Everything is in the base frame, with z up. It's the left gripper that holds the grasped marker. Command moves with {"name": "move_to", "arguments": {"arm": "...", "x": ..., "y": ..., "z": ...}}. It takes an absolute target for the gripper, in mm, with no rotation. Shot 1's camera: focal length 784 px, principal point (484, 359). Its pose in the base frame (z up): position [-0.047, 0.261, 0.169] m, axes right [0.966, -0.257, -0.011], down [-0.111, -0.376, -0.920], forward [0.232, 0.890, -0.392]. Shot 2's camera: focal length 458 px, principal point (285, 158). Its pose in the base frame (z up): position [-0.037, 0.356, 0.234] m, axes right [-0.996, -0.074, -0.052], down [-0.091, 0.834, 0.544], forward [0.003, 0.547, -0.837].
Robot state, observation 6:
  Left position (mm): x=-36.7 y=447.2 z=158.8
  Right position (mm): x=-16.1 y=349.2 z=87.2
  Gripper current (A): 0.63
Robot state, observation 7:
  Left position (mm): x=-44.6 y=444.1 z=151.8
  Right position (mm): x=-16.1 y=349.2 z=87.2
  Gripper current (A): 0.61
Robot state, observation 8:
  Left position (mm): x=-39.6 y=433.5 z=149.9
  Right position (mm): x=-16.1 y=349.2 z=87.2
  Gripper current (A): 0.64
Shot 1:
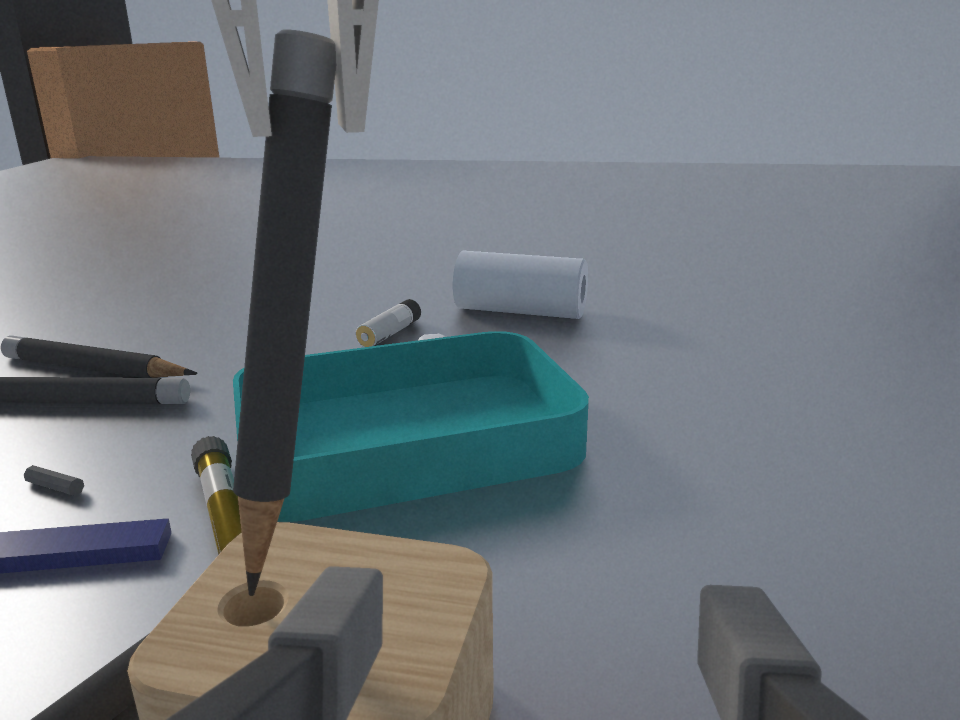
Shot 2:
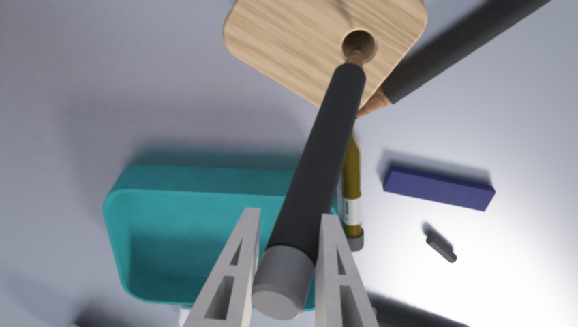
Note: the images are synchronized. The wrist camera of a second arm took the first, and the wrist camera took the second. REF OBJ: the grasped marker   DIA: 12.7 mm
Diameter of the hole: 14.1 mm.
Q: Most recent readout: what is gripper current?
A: 0.64 A

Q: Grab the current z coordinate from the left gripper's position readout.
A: 149.9

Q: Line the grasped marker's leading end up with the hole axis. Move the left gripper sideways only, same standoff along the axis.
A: {"name": "move_to", "arguments": {"arm": "left", "x": -39.6, "y": 434.7, "z": 149.9}}
